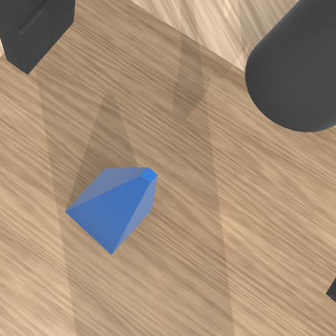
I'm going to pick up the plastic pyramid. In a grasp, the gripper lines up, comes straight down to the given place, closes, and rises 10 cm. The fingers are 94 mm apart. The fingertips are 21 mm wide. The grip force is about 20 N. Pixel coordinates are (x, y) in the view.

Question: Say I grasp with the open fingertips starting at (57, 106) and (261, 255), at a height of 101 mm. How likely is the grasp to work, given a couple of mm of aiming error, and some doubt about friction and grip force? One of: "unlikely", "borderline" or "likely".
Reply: borderline
